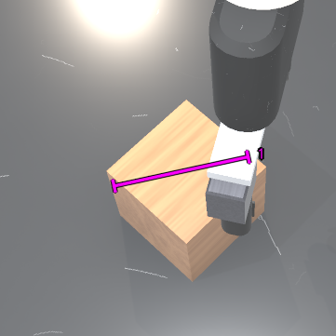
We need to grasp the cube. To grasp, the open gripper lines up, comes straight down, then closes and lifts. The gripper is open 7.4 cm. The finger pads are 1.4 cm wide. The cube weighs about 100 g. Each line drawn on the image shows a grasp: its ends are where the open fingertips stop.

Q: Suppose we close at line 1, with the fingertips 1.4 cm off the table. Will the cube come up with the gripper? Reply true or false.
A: false
